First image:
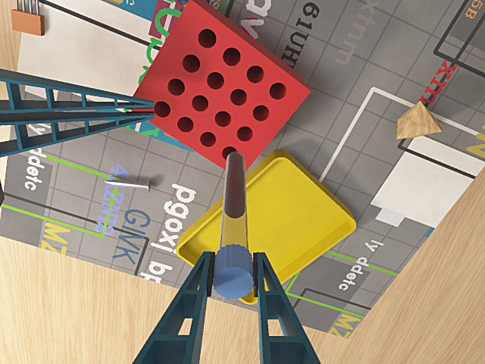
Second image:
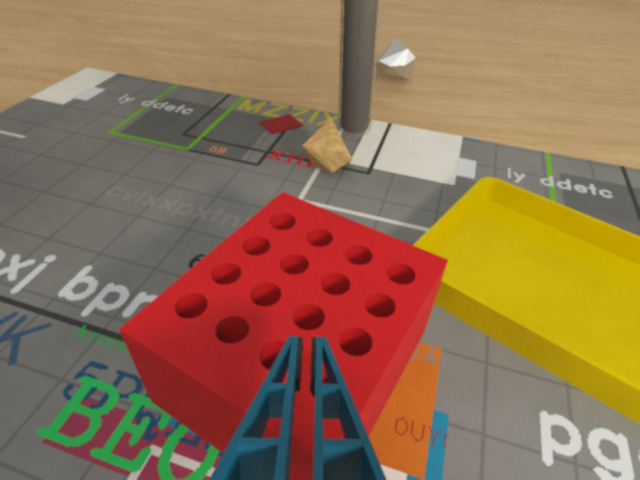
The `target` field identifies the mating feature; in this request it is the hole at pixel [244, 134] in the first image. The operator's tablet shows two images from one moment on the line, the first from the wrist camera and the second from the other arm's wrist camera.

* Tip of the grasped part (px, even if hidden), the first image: (235, 159)
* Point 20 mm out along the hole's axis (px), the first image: (244, 144)
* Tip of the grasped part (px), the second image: (354, 129)
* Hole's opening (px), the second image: (358, 254)
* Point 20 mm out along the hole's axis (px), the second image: (363, 218)
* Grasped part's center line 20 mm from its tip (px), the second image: (357, 66)
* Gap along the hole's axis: 61.4 mm
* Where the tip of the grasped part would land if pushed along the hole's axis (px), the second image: (340, 263)
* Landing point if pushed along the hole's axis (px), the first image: (238, 123)
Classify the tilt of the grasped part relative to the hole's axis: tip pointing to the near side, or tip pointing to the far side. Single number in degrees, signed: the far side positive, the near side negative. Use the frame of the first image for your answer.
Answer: 3
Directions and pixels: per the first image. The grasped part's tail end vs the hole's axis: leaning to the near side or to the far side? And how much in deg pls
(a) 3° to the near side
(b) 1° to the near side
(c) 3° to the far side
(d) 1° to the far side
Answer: a
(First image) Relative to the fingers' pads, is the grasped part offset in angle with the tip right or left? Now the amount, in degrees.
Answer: 1° left
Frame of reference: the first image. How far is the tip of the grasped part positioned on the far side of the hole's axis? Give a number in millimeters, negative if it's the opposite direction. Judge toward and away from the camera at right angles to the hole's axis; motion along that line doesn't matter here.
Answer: -7.9
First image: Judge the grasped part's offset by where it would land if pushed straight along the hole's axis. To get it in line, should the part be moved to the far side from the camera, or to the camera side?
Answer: To the far side from the camera, 7.9 mm.
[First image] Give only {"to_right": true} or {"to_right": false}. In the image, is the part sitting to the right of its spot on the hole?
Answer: {"to_right": false}
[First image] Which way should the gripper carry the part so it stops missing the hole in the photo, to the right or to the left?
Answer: It should carry it to the right.
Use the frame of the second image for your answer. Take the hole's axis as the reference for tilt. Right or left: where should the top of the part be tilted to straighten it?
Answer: right
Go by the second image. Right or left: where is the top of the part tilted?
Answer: left
